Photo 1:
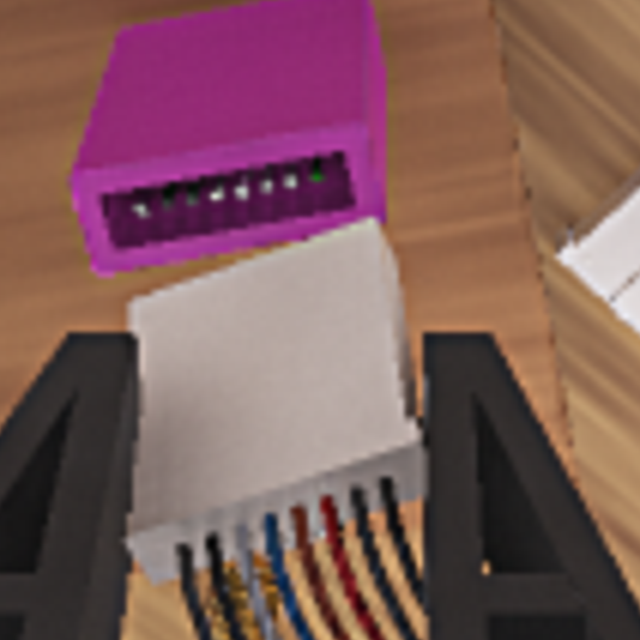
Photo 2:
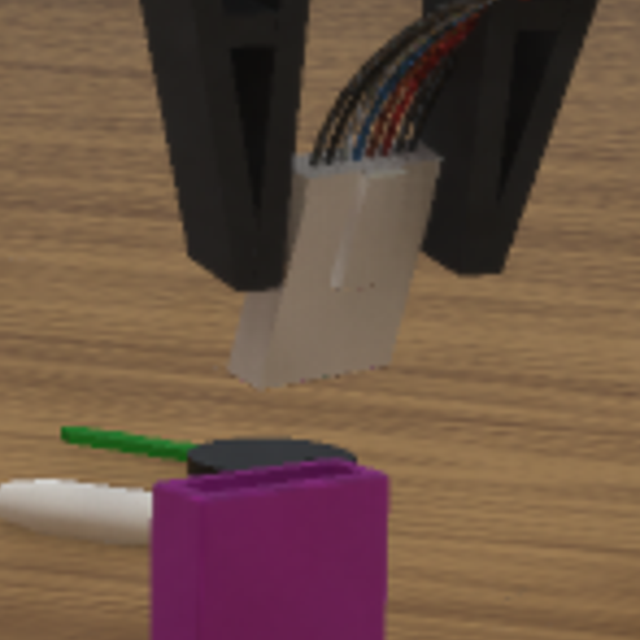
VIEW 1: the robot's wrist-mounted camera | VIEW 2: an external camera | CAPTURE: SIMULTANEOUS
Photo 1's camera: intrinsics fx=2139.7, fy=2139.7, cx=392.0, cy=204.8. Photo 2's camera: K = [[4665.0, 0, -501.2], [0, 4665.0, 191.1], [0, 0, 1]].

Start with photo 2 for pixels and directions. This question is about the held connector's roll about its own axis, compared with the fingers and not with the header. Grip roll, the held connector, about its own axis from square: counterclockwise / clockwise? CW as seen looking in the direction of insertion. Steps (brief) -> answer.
Across its leading end, its midline runs from (292,361) to (324,380)
Square in the fingers, that would run from (298,360) to (317,380)
So it's rolled about 20° counterclockwise
Final answer: Counterclockwise
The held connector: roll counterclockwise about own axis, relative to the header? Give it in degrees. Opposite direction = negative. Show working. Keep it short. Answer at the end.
Across its leading end, its midline runs from (292,361) to (324,380)
Matched to the header, that would run from (295,360) to (321,380)
So it's rolled about 10° counterclockwise
Final answer: 10
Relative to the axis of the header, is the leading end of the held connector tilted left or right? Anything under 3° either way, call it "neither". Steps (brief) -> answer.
Leading end at (308,370)
20 mm back along its center line: (354,188)
If it were straight, that would be at (312,173)
The difference has a component of 42.2 px right
At about 10.25 px/mm, that's 42.2 / 10.25 = 4.1 mm
Its tail end leans asin(4.1 / 20) = 12° that way, so its leading end points left
Final answer: Left
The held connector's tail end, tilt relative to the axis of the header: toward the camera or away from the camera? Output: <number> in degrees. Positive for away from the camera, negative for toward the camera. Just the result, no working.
-11
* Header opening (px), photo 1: (227,201)
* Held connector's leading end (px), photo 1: (262,277)
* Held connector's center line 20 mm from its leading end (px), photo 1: (280,477)
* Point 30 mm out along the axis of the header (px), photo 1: (197,389)
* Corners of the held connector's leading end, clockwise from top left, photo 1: (130,298), (374,213), (395,257), (155,339)
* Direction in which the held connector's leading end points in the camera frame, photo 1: [-0.10, -0.63, 0.77]
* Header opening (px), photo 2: (271,477)
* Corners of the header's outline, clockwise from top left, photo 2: (177,483), (333,462), (363,471), (207,493)
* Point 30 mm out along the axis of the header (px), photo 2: (277,183)
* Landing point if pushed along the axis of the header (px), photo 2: (305,477)
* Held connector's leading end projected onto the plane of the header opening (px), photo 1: (270,215)
